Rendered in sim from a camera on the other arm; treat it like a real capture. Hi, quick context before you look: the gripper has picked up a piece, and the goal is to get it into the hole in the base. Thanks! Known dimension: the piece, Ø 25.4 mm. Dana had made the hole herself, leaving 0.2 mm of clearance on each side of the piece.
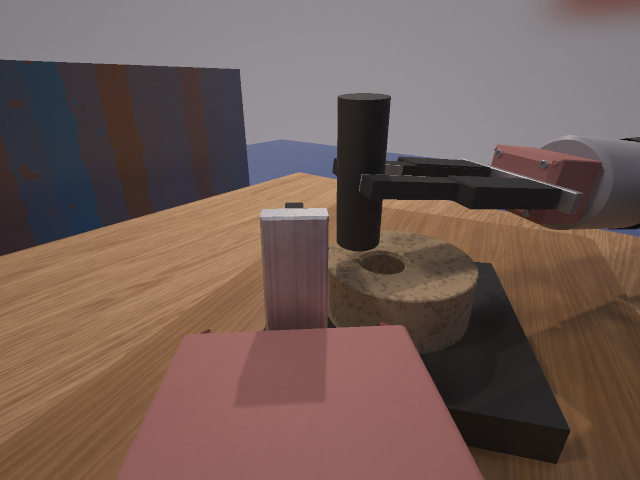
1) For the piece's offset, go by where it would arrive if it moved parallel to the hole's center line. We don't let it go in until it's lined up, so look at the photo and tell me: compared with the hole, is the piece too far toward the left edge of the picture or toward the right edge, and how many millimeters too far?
Toward the left edge, 16 mm
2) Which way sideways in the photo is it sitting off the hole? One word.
left
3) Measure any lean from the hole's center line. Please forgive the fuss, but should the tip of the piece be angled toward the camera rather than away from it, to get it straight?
Yes
